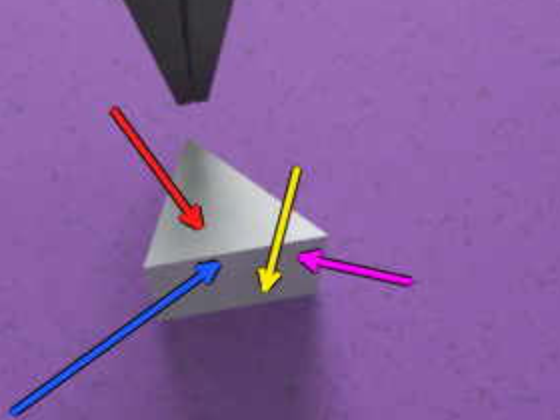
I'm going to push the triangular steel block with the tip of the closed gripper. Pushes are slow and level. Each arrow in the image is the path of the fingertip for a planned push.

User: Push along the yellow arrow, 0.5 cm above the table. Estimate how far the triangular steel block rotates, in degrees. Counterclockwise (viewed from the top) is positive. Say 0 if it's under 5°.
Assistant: -40

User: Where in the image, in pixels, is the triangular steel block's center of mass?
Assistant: (221, 243)

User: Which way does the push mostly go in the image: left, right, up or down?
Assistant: down

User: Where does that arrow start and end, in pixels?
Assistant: From (296, 169) to (265, 288)
